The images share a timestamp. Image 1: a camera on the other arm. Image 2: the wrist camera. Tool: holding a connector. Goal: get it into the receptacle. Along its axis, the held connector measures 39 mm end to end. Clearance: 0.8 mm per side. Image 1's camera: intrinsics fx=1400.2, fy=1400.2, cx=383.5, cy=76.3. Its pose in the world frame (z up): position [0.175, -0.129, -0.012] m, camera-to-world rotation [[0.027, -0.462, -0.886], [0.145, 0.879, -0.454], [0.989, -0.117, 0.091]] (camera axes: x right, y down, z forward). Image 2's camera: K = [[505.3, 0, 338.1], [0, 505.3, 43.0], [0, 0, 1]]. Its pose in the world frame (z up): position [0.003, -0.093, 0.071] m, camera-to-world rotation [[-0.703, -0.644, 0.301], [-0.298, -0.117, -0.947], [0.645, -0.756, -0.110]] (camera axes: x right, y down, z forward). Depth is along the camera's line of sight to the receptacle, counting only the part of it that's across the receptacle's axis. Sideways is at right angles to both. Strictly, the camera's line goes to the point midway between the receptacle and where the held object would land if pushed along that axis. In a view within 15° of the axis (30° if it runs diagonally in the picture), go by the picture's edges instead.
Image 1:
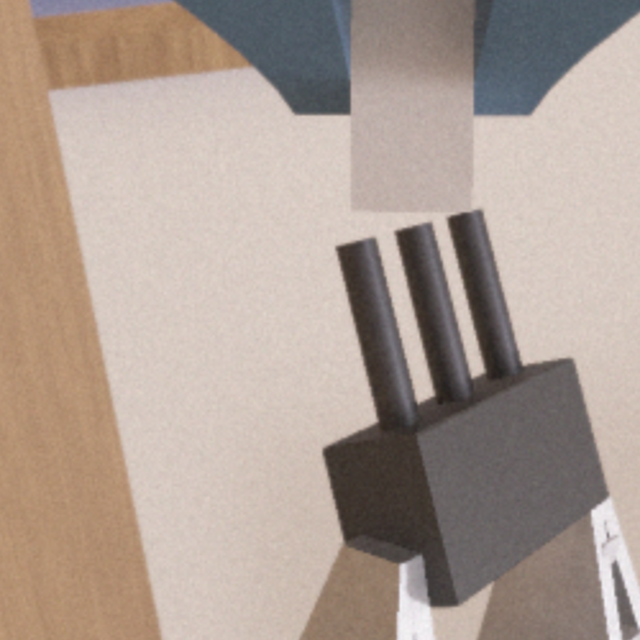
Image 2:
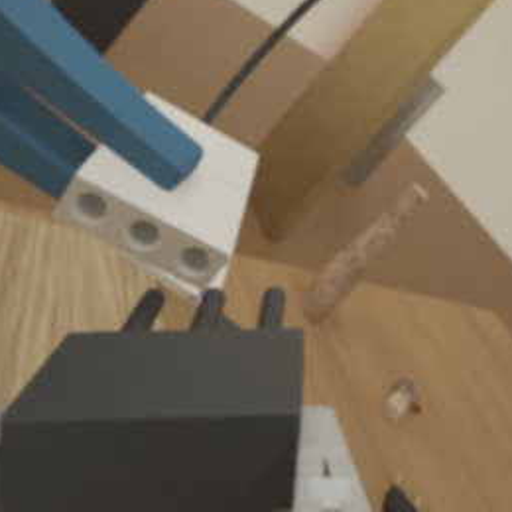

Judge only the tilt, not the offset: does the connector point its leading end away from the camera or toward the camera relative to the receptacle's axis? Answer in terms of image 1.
Away
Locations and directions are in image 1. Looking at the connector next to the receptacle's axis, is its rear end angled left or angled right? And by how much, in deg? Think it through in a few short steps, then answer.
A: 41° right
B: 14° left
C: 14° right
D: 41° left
Leading end at (412, 225)
30 mm back along its center line: (475, 474)
If it were straight, that would be at (411, 473)
The difference has a component of 63.0 px right
At about 8.4 px/mm, that's 63.0 / 8.4 = 7.5 mm
Its rear end leans asin(7.5 / 30) = 14° that way, so its leading end points left
So: C
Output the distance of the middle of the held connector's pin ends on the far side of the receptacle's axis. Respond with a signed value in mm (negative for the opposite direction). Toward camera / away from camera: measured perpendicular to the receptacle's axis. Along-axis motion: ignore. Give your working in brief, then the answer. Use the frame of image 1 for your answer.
Image 1: leading end at (412, 225), receptacle at (411, 190)
Image 2: leading end at (214, 298), receptacle at (142, 235)
Let g be the gap along the axis, d the offset away from image 1's camera, and s the offset to the right in image 1
s ≈ 0.2 mm
In image 1 it looks 4.2 mm out along the axis: 0.99 g - 0.11 d = 4.2
In image 2 it looks 18.4 mm across the axis (right is positive): 1.0 d + 0.08 s = 18.4
Solving: g = 6.3 mm, d = 18.4 mm
So: 18.4
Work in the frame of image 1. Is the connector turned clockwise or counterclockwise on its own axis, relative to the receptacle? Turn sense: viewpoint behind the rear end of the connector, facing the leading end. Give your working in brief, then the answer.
Across its leading end, its midline runs from (398, 229) to (427, 222)
Matched to the receptacle, that would run from (395, 230) to (430, 221)
So it's rolled about 33° counterclockwise
So: Counterclockwise
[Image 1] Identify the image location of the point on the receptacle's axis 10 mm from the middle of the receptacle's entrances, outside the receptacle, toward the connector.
(411, 283)
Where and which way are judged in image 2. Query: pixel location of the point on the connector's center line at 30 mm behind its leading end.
(172, 411)
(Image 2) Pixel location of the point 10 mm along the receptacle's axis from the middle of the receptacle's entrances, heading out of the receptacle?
(123, 271)
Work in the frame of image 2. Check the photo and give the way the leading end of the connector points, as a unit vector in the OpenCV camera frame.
[-0.05, -0.03, 1.00]
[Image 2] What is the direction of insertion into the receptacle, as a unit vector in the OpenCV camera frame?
[-0.01, -0.31, 0.95]
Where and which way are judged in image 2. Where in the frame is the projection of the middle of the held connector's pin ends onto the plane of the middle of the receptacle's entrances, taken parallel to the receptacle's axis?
(220, 275)
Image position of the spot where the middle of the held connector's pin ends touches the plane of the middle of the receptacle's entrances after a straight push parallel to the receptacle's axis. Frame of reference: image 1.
(413, 173)
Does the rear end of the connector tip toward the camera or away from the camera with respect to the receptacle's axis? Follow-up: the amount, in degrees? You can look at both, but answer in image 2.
Toward, 16°
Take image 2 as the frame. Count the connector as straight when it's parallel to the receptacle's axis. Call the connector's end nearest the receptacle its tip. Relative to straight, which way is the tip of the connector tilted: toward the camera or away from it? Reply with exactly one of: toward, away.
away
